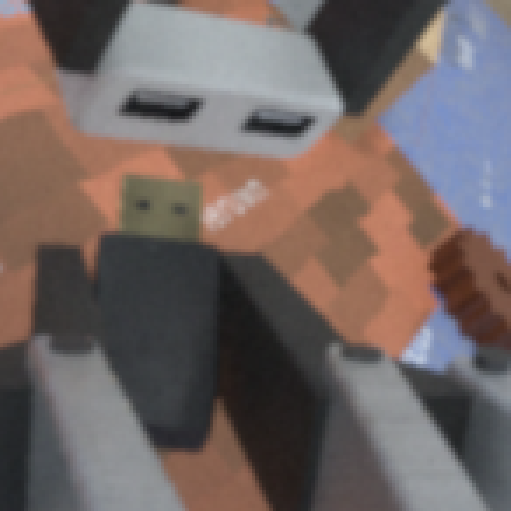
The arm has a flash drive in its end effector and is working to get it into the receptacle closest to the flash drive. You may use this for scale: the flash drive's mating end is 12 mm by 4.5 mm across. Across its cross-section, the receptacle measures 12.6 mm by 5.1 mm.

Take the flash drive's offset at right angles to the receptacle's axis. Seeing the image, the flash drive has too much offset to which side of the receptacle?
The left

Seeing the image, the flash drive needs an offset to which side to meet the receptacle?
The right

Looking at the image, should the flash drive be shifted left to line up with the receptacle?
No

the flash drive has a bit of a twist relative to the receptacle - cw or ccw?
ccw

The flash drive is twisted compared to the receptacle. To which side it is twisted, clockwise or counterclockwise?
Counterclockwise

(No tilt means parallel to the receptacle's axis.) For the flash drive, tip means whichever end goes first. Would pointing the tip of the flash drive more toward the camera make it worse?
No

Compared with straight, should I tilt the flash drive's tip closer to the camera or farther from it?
Closer to the camera.

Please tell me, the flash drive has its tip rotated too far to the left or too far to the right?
Too far to the right.

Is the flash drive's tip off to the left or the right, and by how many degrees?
The right, 16°

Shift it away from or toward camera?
Away

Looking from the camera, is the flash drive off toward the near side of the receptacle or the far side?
Near side
